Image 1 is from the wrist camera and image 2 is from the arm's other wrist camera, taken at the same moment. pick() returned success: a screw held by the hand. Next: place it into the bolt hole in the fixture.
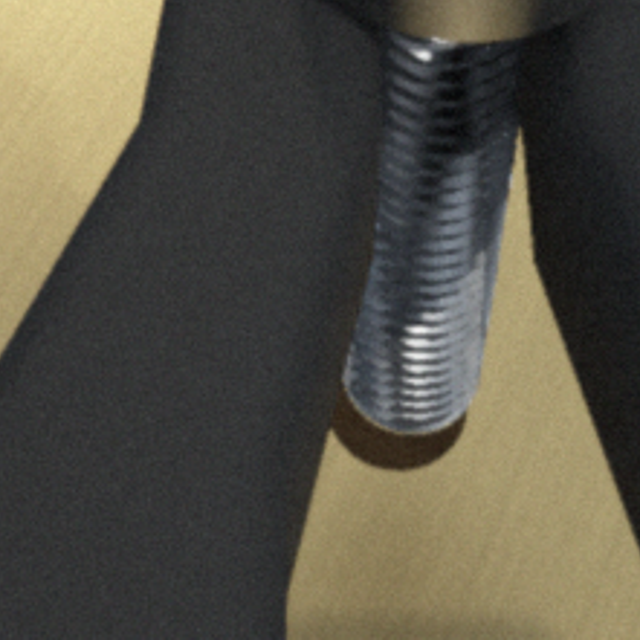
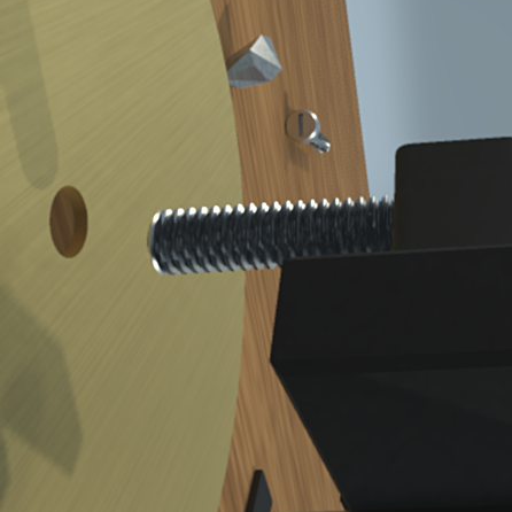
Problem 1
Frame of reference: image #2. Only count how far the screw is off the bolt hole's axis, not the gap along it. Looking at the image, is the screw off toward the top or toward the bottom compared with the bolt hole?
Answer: It's off toward the bottom of the image.

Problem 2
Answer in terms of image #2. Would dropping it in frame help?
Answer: No

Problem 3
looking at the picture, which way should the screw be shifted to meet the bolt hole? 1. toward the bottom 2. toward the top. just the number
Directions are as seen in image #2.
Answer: 2

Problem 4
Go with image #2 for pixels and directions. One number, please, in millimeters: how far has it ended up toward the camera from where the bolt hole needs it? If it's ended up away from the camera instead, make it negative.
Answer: +2.8 mm

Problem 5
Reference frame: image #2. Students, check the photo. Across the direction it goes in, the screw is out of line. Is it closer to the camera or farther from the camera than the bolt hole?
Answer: Closer

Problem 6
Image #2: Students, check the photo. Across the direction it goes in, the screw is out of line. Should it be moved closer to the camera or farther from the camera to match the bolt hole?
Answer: Farther
